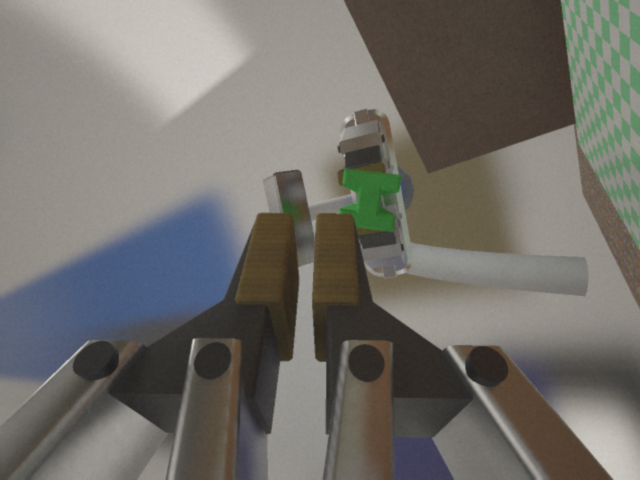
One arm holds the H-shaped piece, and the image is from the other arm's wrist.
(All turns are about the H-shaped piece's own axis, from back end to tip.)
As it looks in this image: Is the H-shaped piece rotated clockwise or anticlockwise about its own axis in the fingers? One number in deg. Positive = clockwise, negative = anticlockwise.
+18
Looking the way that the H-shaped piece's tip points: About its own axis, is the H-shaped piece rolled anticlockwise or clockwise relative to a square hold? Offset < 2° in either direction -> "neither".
anticlockwise
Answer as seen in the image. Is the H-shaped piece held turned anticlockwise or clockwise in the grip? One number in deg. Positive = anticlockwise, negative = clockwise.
-18
